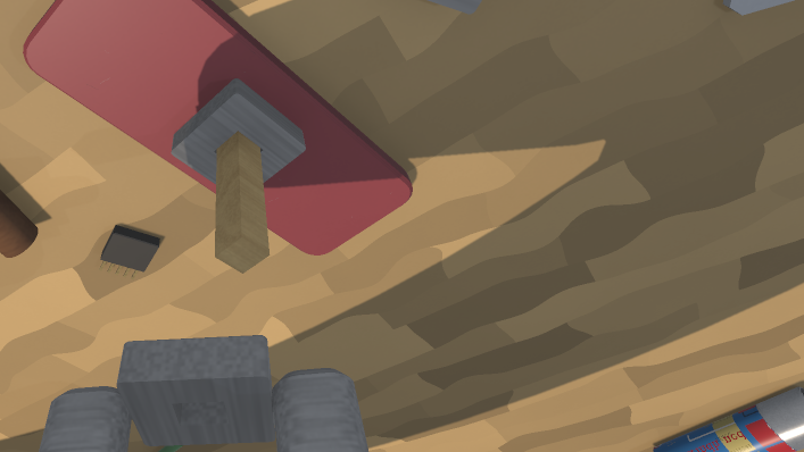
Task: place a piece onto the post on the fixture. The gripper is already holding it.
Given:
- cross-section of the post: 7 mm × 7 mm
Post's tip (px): [242, 256]
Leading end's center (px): [203, 373]
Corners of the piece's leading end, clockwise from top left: [122, 340], [266, 333], [273, 401], [150, 406]
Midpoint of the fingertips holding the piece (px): [202, 387]
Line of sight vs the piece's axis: 63°
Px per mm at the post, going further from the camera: 3.7
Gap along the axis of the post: 16.2 mm
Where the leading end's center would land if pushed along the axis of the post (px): [206, 291]
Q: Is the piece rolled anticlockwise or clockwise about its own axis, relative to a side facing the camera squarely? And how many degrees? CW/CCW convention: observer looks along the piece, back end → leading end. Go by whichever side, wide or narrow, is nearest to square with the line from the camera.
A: Anticlockwise, 9°
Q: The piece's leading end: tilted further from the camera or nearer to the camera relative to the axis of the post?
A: Nearer
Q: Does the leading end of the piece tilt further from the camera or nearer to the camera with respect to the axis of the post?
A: Nearer
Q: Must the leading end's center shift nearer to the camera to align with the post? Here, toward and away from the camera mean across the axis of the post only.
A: Yes
